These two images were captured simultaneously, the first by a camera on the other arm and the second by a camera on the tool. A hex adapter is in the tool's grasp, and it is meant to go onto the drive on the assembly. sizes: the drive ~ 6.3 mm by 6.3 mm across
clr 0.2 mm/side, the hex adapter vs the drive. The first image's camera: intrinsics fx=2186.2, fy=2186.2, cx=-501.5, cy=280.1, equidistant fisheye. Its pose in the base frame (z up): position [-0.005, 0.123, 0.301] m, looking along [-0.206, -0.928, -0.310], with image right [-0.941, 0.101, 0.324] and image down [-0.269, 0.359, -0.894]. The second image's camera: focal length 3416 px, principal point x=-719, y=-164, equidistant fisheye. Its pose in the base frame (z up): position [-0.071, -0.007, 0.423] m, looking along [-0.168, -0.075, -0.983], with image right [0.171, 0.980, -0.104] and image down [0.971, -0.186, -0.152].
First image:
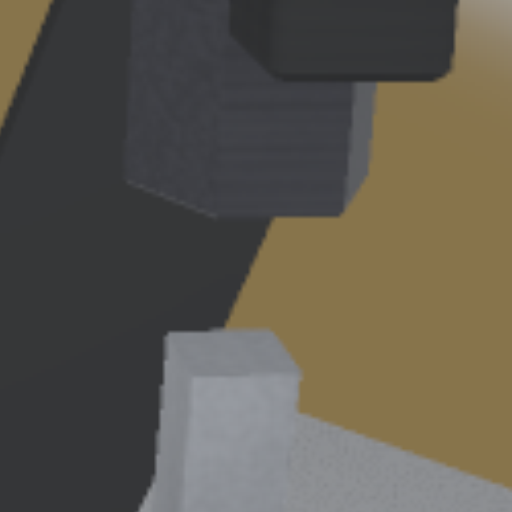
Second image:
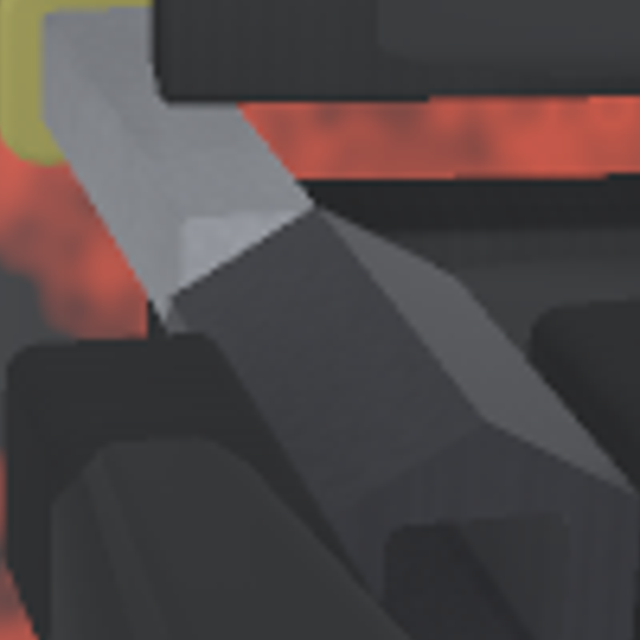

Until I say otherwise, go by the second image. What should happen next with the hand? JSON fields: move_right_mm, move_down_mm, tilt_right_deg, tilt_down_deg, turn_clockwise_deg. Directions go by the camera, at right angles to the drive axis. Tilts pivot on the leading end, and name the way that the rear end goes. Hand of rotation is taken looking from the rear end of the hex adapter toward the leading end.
{"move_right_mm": 0.0, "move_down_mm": 0.0, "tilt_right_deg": 0, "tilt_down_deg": 0, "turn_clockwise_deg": 0}
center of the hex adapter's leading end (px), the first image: x=247, y=181
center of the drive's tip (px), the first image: x=233, y=352
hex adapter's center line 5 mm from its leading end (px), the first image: x=254, y=92
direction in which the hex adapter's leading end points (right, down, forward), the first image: [0.04, 0.93, 0.36]
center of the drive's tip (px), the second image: x=252, y=283
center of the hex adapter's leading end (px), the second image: x=308, y=365
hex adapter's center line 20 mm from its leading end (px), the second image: x=444, y=565
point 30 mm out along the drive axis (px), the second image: x=444, y=564
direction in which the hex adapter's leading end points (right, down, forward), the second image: [0.03, -0.21, 0.98]
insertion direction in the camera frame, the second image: [0.03, -0.21, 0.98]
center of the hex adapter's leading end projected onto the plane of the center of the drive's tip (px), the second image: x=252, y=283
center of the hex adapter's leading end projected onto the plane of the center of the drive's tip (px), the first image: x=233, y=352
